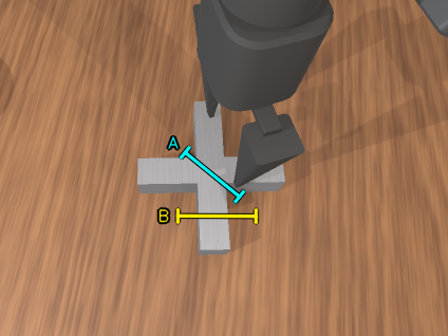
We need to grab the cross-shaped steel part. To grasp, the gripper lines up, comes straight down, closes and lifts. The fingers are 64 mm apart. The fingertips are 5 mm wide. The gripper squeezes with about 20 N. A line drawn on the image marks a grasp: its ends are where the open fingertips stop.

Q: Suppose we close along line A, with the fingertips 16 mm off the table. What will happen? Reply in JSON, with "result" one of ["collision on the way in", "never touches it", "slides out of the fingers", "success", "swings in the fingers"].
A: {"result": "success"}
